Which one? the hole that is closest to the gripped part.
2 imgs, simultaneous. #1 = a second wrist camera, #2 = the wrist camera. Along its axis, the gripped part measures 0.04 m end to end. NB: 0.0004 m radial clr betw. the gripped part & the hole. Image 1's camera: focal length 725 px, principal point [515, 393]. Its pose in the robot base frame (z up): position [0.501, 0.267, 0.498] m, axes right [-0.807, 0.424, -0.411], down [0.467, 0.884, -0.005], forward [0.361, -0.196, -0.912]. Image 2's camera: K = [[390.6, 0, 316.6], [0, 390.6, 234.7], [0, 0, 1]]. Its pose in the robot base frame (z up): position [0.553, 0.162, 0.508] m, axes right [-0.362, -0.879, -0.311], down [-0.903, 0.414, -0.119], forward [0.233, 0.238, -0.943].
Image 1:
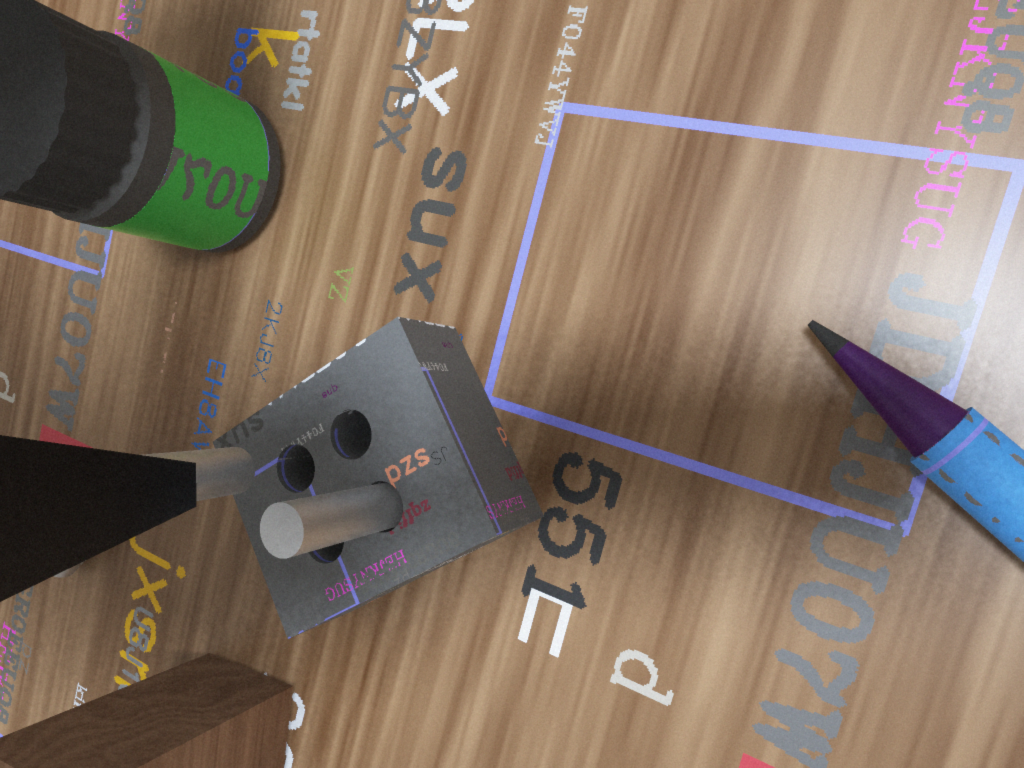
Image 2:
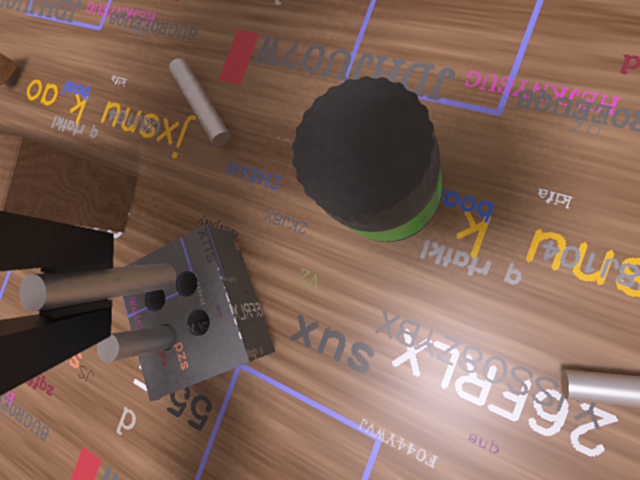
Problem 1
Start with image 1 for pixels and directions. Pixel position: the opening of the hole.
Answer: [295, 468]

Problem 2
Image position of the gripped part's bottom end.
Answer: [235, 470]

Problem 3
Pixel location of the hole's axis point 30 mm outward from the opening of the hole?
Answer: [146, 487]

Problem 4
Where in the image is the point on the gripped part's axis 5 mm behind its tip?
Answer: [213, 473]

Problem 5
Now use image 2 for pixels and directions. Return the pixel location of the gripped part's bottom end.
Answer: [165, 275]

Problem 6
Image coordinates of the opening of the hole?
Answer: [186, 283]

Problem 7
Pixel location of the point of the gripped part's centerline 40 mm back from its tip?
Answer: [33, 292]

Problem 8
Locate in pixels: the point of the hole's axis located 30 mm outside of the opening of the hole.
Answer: [113, 283]

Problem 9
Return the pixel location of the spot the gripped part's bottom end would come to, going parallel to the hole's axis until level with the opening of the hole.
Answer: [189, 276]

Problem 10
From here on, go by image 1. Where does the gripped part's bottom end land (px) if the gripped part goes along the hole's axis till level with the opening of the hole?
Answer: [284, 464]

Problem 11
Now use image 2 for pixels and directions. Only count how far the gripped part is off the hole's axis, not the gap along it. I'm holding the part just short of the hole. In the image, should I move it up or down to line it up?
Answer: down

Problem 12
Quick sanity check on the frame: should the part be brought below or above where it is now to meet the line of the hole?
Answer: Below

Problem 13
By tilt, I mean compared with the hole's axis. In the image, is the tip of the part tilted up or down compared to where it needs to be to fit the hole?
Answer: up

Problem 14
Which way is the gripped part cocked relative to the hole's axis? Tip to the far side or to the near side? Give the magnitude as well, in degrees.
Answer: 0.0°

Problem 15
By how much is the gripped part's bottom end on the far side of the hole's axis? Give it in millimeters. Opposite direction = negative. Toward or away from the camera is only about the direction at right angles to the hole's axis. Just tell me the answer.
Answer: -1

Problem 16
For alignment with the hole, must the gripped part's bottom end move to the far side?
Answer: Yes
